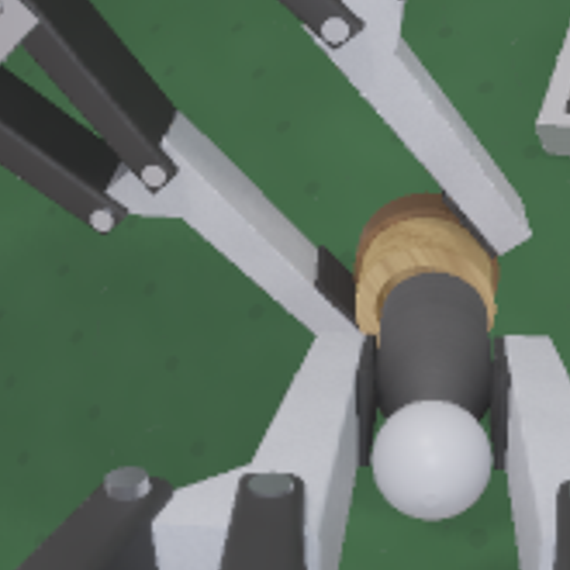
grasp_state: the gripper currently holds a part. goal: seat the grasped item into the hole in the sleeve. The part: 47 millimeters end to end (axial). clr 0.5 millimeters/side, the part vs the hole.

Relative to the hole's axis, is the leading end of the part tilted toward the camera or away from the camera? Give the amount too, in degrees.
0°

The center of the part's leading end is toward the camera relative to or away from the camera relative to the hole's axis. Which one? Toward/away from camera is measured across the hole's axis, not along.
toward

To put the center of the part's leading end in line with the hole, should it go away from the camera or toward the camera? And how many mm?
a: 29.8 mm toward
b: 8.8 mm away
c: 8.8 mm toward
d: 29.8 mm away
b

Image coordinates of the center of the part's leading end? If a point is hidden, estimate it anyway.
[434, 317]

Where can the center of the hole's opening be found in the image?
[425, 310]

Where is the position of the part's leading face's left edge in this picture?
[384, 316]

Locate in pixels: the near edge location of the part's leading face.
[436, 273]

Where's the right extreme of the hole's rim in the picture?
[475, 311]

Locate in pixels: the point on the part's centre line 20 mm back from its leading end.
[433, 383]

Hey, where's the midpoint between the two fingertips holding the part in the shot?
[433, 378]

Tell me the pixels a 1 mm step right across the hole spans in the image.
5.1

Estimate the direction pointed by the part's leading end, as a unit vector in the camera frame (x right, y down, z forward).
[0.02, -0.57, 0.82]

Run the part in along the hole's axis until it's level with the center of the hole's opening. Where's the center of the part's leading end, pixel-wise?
[435, 271]

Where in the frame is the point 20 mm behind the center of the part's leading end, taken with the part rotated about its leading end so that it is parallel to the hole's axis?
[433, 383]
